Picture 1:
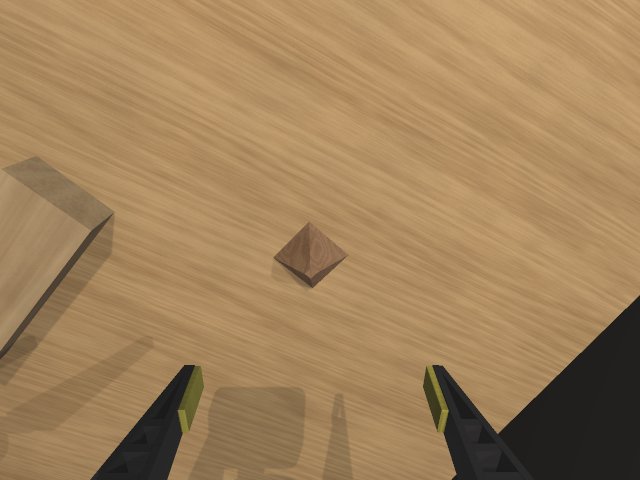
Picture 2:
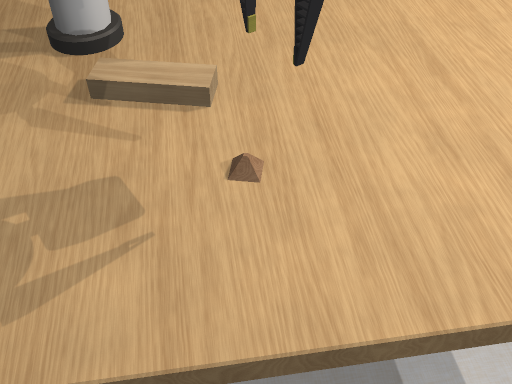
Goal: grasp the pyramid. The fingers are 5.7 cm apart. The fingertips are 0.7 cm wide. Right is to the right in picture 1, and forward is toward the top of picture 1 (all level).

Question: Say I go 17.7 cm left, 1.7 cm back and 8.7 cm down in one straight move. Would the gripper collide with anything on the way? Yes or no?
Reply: No
